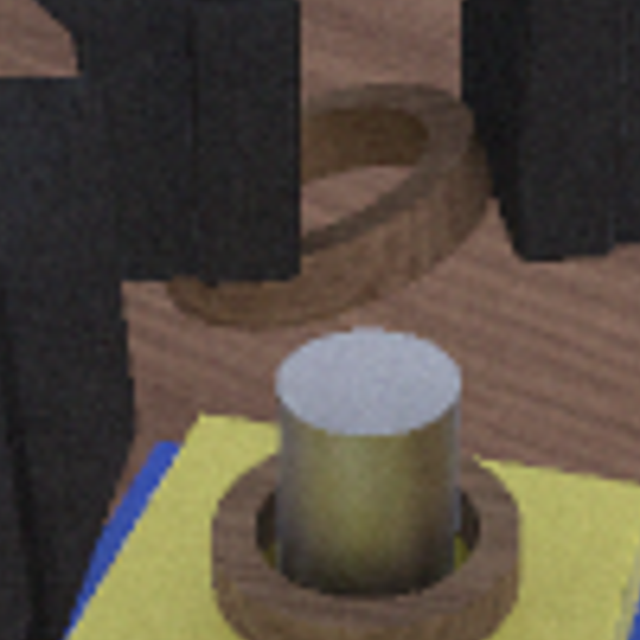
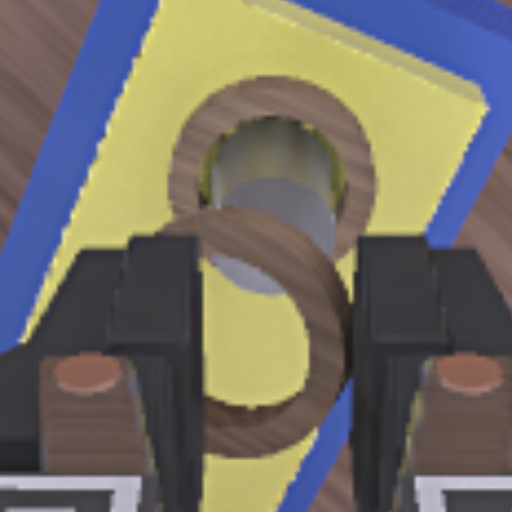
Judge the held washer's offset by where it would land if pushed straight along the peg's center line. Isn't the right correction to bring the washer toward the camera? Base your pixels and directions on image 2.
Yes
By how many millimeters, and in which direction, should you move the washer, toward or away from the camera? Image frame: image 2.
2.5 mm toward the camera
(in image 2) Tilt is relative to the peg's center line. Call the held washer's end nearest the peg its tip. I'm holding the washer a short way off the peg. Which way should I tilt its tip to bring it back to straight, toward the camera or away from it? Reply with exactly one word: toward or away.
toward
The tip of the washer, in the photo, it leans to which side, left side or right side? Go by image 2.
right
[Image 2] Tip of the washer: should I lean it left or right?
Left.
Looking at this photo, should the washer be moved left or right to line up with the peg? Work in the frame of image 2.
It should be moved right.
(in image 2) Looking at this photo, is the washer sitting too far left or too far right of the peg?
It's sitting too far left.
